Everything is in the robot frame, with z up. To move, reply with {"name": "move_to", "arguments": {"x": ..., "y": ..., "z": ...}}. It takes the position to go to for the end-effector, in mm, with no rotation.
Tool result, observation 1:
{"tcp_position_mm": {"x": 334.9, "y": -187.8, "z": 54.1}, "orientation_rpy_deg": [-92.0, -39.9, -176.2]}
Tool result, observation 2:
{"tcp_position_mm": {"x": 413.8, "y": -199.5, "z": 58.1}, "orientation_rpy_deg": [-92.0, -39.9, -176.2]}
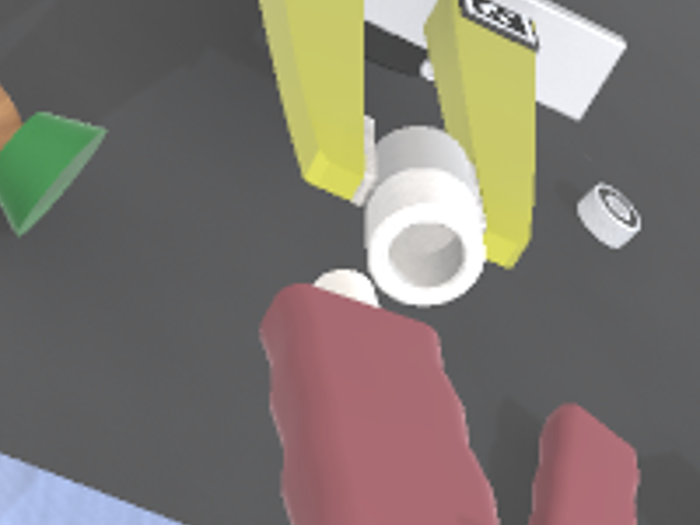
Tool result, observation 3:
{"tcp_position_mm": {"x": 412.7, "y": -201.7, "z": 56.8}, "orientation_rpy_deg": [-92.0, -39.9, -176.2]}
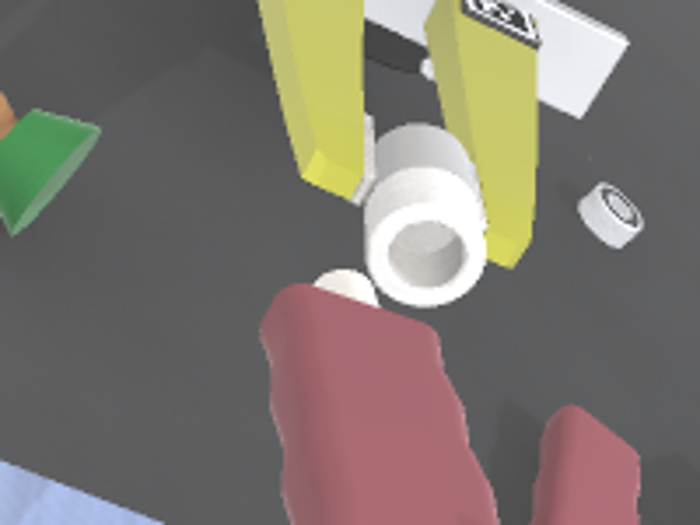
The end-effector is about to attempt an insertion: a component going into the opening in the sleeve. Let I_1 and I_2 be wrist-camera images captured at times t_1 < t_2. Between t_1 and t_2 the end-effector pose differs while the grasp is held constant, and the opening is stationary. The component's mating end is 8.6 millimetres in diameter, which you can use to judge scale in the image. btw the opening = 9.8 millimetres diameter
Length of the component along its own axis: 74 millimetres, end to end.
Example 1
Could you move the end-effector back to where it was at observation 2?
{"name": "move_to", "arguments": {"x": 413.8, "y": -199.5, "z": 58.1}}

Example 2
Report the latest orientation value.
[-92.0, -39.9, -176.2]

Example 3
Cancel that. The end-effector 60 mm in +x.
{"name": "move_to", "arguments": {"x": 472.7, "y": -201.7, "z": 56.8}}
